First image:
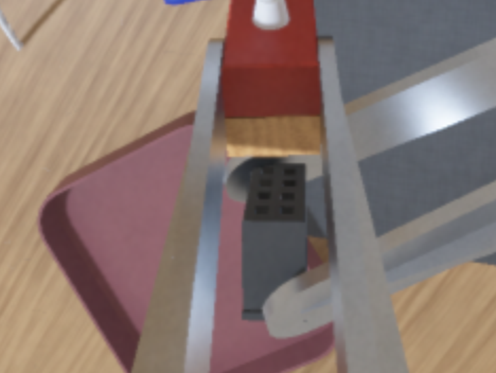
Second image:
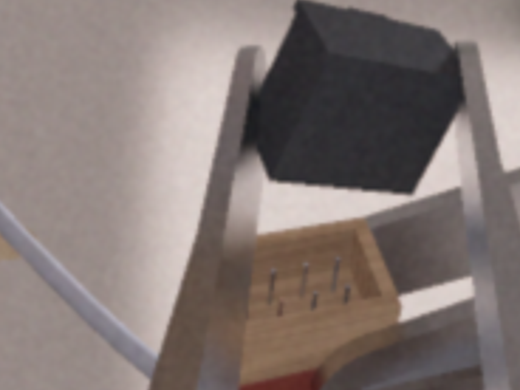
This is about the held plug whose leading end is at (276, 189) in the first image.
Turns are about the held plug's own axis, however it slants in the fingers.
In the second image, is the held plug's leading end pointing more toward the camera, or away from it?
Away
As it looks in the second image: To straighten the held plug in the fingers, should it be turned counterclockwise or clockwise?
Clockwise
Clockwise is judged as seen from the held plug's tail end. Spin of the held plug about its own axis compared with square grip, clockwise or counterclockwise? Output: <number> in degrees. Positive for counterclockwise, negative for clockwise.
25
